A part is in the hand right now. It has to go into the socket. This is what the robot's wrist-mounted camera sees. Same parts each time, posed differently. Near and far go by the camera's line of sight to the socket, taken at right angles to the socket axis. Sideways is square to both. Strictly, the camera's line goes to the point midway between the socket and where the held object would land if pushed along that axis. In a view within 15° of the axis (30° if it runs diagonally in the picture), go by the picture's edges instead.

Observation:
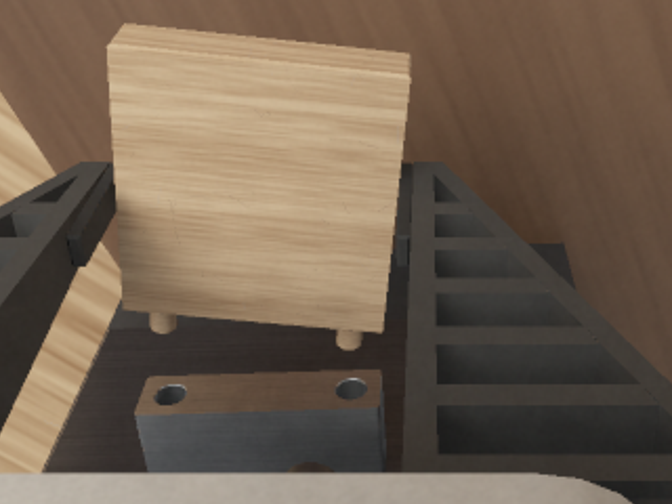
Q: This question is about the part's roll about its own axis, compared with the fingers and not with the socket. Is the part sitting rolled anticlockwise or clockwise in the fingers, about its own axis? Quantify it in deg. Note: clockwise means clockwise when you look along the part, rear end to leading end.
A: 0 degrees

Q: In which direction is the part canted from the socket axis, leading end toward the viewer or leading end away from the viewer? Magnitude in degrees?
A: 4 degrees away

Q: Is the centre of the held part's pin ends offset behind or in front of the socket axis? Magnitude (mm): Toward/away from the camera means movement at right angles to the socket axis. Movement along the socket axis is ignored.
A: 2.6 mm behind

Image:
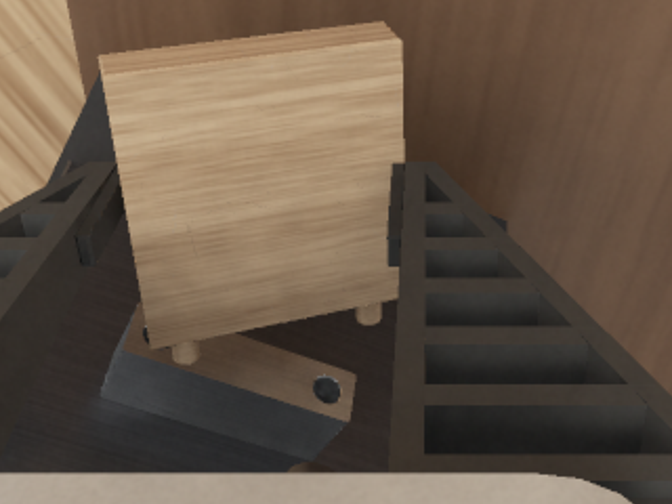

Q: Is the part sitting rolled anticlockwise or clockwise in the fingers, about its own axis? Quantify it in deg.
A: 20 degrees anticlockwise

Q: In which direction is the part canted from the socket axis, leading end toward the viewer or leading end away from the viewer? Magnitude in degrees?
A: 9 degrees toward

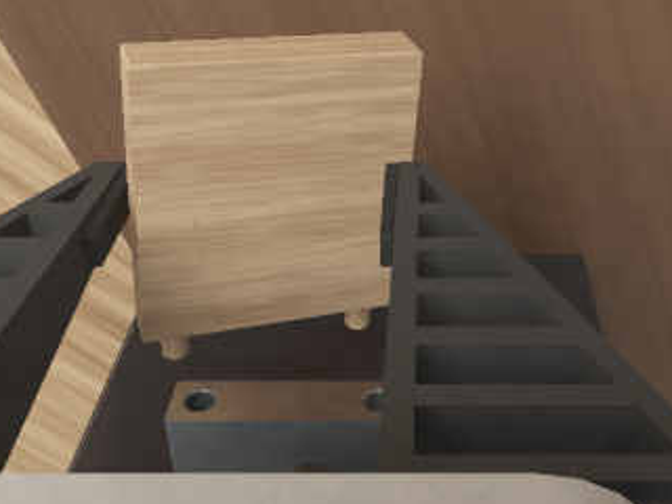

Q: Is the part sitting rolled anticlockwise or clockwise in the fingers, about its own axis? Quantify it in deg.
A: 22 degrees anticlockwise

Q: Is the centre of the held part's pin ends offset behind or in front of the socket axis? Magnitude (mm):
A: 1.7 mm behind

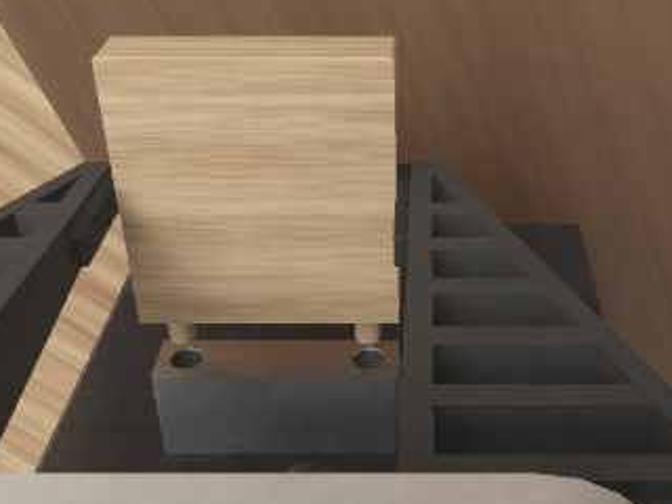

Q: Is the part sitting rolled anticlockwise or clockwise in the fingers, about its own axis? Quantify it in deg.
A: 0 degrees

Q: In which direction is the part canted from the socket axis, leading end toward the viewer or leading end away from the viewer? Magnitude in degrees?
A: 0 degrees

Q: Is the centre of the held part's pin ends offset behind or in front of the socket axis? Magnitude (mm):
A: 0.0 mm

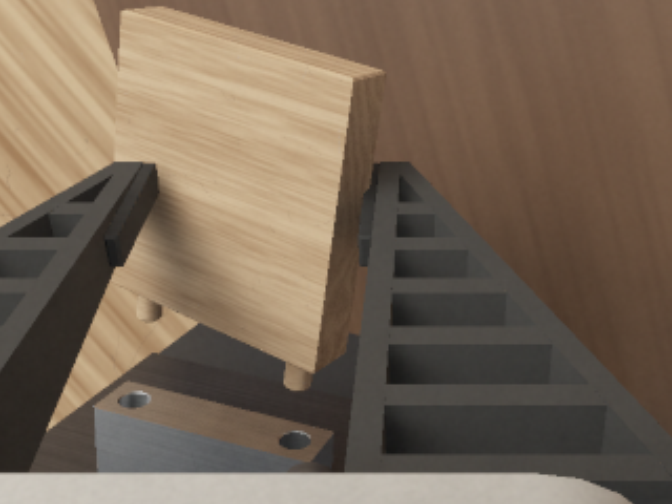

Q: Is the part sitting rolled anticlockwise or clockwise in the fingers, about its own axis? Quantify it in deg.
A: 29 degrees clockwise

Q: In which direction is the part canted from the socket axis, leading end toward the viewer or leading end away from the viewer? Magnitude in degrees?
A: 3 degrees away

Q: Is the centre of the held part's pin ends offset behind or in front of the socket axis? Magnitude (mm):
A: 3.5 mm in front

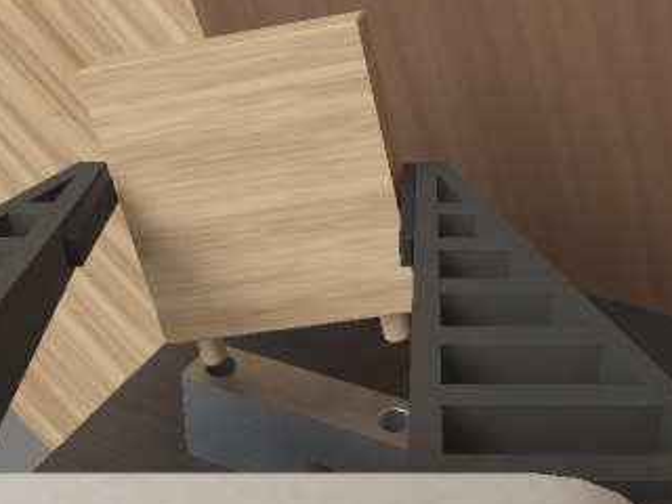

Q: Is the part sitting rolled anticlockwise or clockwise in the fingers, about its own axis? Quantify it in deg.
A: 5 degrees clockwise

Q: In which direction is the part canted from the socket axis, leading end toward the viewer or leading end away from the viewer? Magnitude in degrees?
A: 10 degrees toward

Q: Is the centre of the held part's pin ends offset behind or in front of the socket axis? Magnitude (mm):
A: 4.9 mm behind

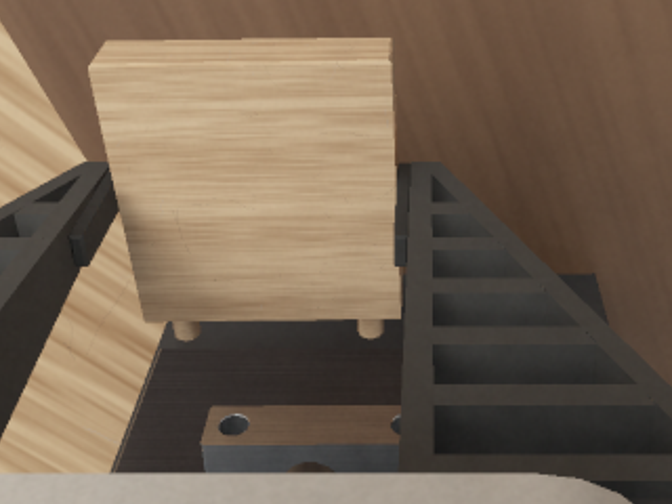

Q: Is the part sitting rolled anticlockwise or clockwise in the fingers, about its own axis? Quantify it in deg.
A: 0 degrees

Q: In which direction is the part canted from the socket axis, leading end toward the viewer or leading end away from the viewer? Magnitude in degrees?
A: 3 degrees away
